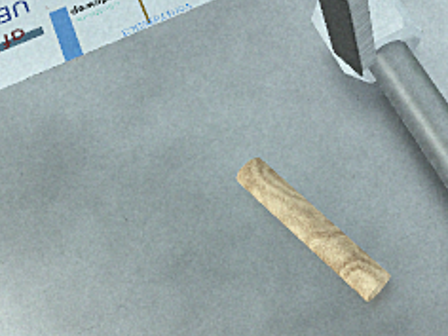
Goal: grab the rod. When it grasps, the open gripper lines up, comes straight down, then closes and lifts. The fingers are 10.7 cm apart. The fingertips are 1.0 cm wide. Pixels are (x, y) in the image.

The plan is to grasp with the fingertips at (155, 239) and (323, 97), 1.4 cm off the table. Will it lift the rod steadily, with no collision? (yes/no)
no
